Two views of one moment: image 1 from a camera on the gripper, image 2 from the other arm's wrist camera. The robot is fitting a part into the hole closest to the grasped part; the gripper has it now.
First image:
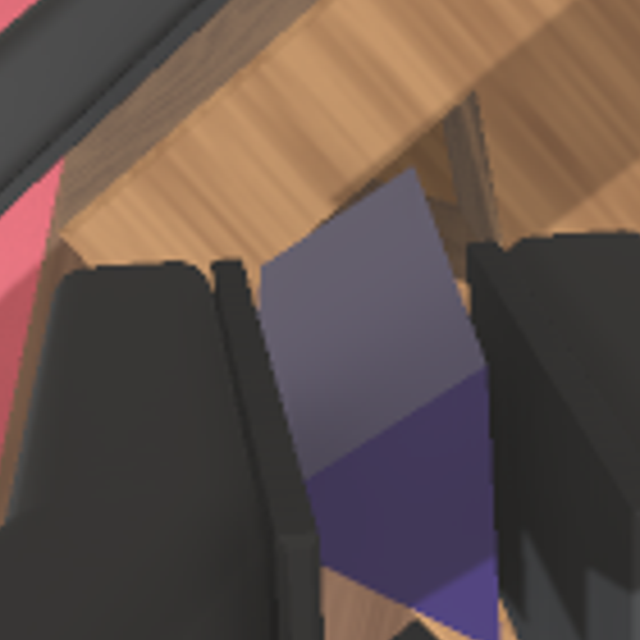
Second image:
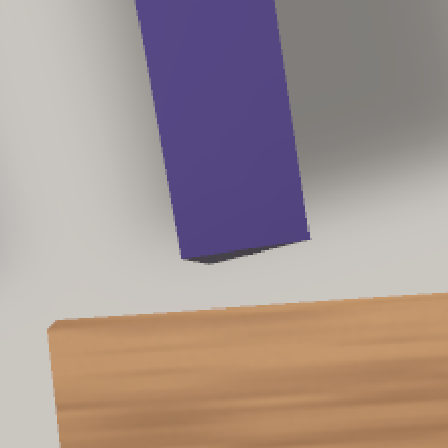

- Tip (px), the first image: [365, 259]
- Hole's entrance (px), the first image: [432, 207]
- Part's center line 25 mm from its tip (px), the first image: [376, 326]
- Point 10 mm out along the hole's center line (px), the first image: [449, 238]
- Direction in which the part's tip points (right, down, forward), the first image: [0.09, -0.19, 0.98]
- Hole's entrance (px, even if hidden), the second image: [255, 311]
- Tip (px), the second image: [233, 254]
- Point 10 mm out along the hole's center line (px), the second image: [248, 207]
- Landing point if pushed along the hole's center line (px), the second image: [237, 311]
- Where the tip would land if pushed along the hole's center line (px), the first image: [359, 242]

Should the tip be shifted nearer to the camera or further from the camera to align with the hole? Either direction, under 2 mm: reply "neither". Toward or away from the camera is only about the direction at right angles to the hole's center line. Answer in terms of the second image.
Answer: Further

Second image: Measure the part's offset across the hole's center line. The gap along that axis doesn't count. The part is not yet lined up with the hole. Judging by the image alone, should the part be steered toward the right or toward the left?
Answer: Toward the right

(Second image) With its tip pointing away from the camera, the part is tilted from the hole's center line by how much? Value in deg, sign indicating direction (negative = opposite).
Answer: 0

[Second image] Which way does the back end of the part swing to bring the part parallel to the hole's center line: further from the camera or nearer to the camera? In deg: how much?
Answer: 0 degrees

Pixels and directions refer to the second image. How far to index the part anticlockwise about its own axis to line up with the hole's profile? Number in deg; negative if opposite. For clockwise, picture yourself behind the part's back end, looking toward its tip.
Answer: 8

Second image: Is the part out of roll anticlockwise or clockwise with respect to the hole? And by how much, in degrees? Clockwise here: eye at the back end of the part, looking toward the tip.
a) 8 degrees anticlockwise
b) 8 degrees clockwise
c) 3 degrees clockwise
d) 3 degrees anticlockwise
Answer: b

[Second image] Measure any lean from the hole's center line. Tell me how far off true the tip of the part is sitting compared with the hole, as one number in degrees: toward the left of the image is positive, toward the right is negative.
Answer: -6°

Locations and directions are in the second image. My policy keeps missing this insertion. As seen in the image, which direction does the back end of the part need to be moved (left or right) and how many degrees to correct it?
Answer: Right, 6 degrees
